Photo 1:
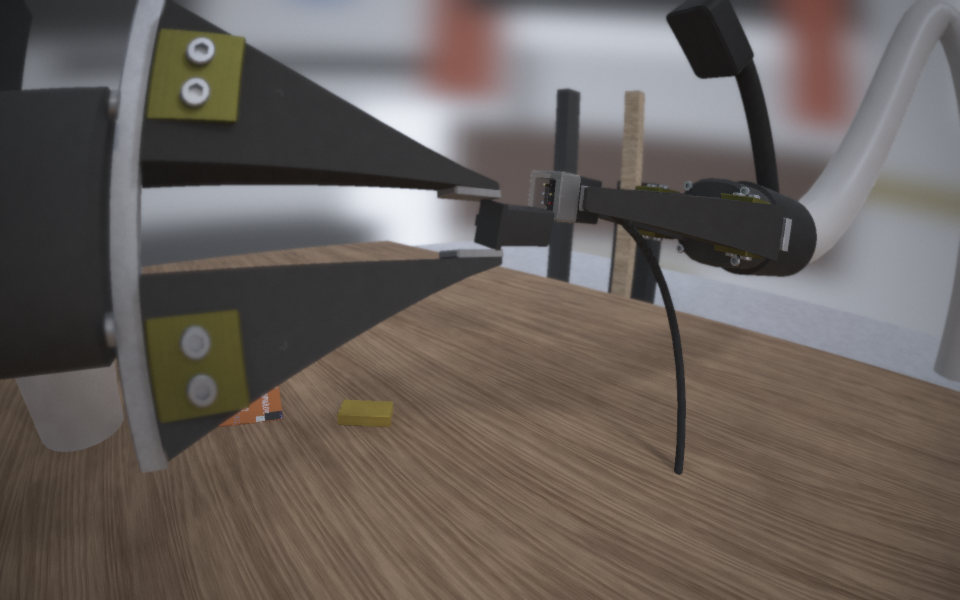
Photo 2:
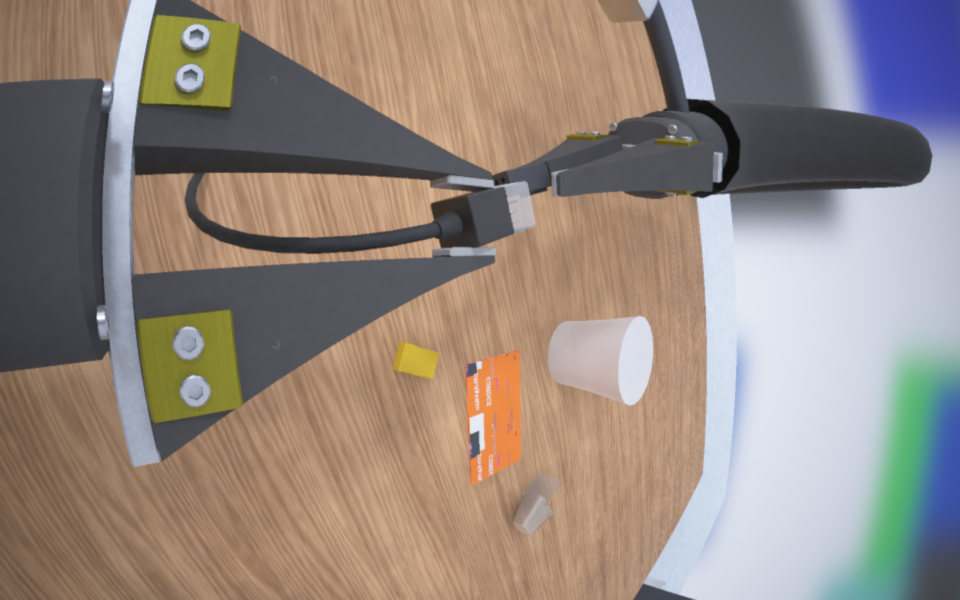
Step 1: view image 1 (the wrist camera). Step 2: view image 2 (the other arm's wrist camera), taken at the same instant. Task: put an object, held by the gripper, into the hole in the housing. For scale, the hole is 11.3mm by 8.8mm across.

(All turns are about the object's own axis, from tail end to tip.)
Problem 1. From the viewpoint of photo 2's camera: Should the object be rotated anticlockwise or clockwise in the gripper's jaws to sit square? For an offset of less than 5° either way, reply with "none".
clockwise

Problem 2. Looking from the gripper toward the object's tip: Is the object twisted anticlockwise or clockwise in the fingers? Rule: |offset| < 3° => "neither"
clockwise
